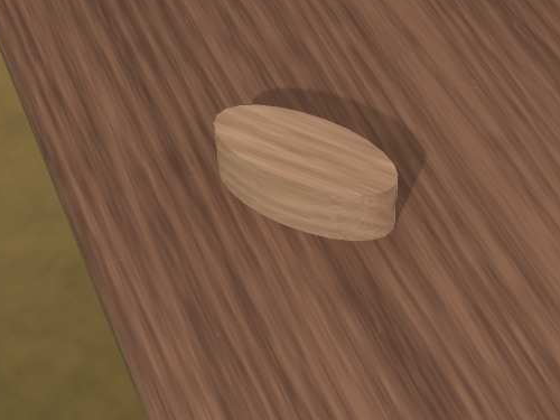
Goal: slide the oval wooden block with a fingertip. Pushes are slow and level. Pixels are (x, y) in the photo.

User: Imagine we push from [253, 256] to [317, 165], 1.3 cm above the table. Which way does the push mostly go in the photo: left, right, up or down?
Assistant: up

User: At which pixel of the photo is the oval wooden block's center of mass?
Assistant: [304, 172]

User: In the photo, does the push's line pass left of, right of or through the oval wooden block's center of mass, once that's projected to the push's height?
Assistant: Through it

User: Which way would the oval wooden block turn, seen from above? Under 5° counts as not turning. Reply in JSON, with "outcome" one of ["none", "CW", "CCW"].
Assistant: {"outcome": "none"}
